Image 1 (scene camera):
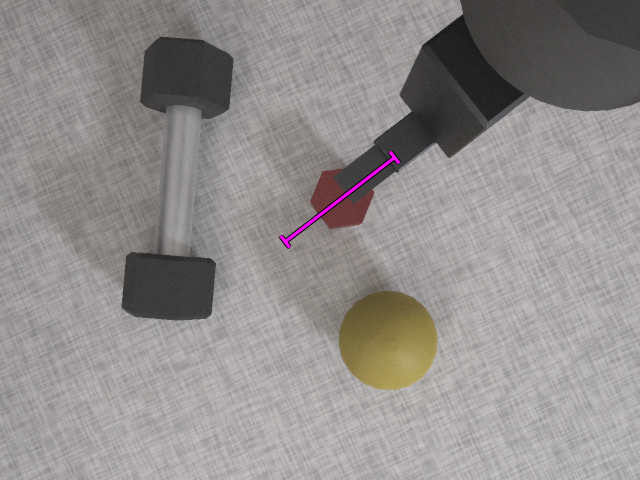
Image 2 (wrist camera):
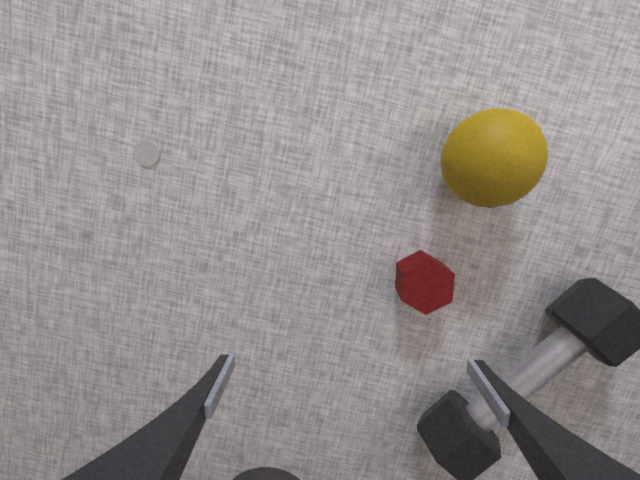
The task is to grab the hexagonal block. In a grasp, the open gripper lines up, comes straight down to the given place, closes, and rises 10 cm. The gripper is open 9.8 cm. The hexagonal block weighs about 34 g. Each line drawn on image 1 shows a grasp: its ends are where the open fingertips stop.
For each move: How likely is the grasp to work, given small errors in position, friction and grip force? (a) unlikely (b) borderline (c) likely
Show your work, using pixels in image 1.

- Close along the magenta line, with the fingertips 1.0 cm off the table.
Open fingertips: [285, 241] and [394, 157]
Way in: clear.
The fingers overlap it by 2.0 cm from their tips.
Width at the pads: 3.7 cm
Once gripped, the pads press on it head-on.
Weight: about 34 g
Center of mass: [341, 199], 0.2 cm horizontally from the middle of where it's gripped
The pads can hold that.
Answer: c
